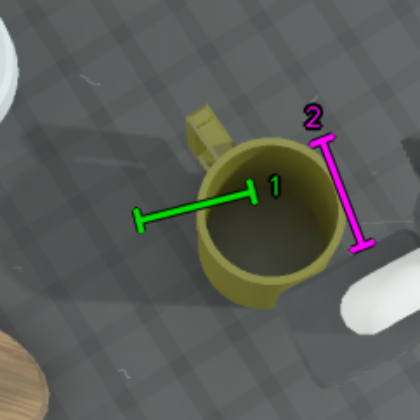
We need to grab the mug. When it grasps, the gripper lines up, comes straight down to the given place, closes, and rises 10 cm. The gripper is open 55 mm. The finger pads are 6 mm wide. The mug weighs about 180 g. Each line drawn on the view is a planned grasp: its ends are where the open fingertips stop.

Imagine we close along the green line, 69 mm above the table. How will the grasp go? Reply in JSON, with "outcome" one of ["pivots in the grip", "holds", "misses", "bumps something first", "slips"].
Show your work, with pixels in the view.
Open fingertips: [138, 220] and [252, 191]
Way in: clear.
The fingers overlap it by 19 mm from their tips.
Width at the pads: 11 mm
Once gripped, the pads press on it about 10° from head-on.
Weight: about 180 g
Center of mass: [259, 220], 28 mm horizontally from the middle of where it's gripped
The pads can hold that.
Answer: {"outcome": "holds"}
